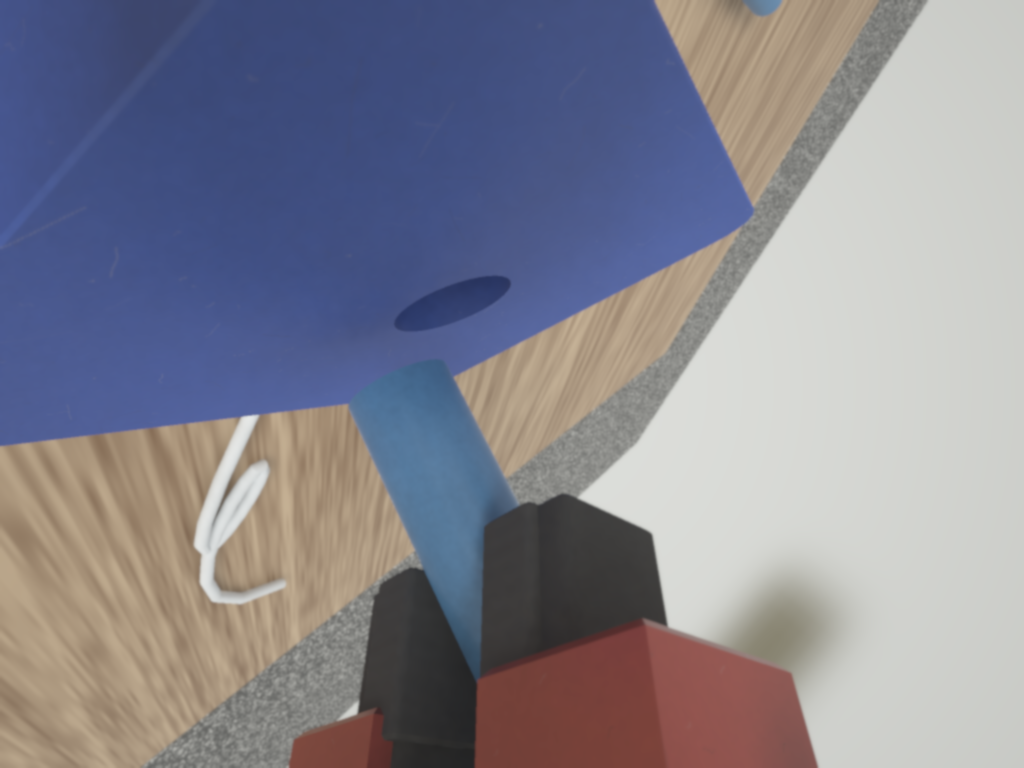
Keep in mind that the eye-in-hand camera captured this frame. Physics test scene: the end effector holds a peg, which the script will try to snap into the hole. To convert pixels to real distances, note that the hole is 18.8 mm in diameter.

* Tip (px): (398, 386)
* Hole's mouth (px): (453, 305)
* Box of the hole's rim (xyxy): [394, 275, 510, 331]
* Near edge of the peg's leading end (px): (388, 373)
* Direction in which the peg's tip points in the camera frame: [-0.46, -0.86, 0.20]
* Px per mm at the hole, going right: 6.6
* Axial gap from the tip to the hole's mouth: 8.4 mm
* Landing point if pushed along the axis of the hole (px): (379, 336)
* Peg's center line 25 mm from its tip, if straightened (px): (457, 544)
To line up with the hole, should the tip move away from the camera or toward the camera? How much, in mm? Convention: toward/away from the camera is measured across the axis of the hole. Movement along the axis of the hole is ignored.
Toward, 2.1 mm
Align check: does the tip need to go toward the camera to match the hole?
Yes
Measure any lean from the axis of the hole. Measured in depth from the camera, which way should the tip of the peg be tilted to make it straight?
Toward the camera
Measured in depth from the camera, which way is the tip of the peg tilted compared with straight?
Away from the camera
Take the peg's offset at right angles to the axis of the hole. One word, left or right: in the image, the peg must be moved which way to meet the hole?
right
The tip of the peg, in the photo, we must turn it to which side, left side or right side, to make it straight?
right
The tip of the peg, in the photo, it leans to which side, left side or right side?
left
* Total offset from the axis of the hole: 12.3 mm
